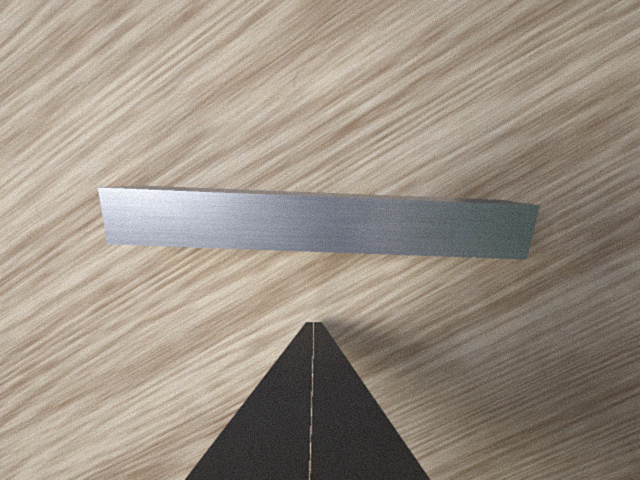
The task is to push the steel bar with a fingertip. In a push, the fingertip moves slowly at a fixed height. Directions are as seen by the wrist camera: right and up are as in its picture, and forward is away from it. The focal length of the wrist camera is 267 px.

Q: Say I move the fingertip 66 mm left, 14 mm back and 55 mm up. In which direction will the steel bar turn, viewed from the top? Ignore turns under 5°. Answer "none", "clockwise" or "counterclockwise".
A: clockwise

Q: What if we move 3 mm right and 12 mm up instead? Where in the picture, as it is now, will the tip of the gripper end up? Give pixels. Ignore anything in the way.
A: (322, 301)
